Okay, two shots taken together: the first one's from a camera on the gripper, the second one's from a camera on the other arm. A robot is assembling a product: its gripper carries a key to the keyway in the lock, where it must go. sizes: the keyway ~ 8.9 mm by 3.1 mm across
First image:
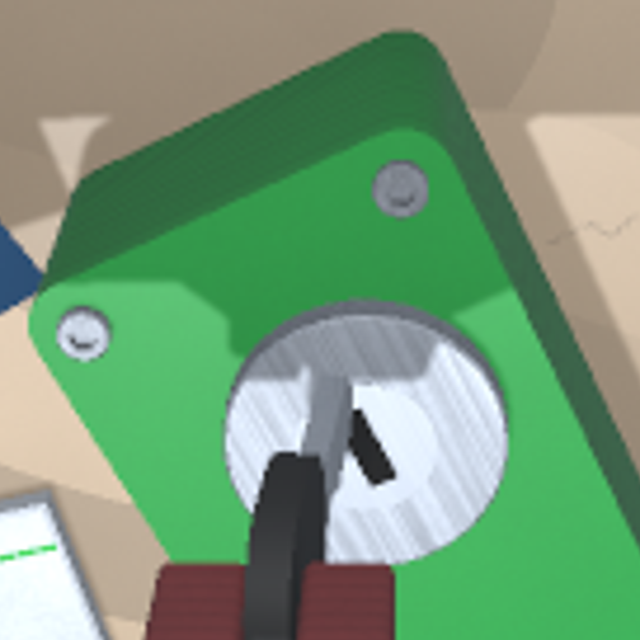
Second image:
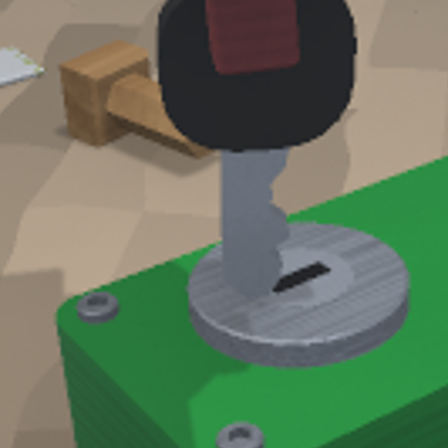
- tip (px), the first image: (339, 397)
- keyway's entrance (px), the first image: (366, 448)
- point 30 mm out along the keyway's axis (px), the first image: (363, 611)
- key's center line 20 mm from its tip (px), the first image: (311, 506)
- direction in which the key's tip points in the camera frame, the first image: [0.10, -0.59, 0.80]
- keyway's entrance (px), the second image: (298, 277)
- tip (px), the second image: (256, 291)
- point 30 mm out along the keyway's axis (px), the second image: (287, 65)
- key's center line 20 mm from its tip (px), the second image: (256, 160)
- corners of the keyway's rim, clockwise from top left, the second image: (263, 283), (319, 261), (333, 271), (276, 294)
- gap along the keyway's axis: 0.4 mm
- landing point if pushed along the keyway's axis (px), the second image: (256, 293)
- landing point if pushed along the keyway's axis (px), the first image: (339, 396)
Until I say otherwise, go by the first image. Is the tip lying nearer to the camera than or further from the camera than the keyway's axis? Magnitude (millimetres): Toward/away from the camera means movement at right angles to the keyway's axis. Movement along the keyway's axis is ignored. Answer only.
5.8 mm nearer
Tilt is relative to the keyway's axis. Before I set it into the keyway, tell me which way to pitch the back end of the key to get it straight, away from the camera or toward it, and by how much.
Toward the camera by 3°
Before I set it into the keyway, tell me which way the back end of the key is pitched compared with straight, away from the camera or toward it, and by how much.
Away from the camera by 3°
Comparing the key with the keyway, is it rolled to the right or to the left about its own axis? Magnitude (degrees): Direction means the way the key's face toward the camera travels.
25° right
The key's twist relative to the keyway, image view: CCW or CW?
CW
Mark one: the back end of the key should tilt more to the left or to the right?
right
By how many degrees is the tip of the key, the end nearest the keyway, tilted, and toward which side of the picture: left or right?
6° to the right
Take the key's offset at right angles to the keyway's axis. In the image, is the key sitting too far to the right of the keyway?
No
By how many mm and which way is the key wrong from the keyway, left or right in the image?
2.9 mm left
